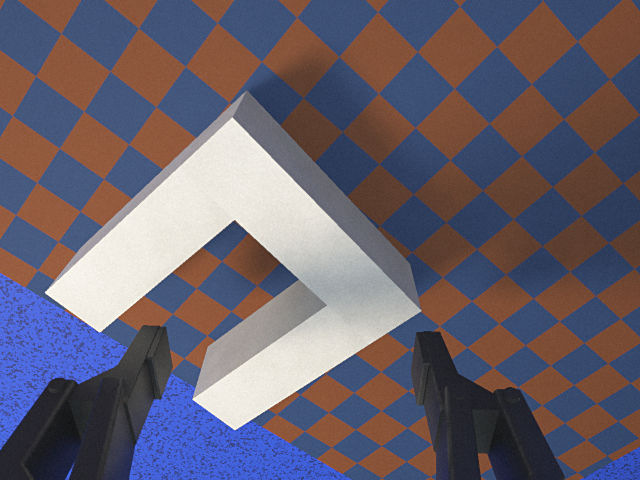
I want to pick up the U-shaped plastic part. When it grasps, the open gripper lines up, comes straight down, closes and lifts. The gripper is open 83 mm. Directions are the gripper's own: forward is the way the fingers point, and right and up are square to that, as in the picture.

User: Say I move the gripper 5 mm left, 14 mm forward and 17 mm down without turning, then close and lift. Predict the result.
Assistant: It's held firmly, and lifts cleanly.

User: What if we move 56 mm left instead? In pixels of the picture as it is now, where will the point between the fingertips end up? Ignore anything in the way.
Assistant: (127, 346)
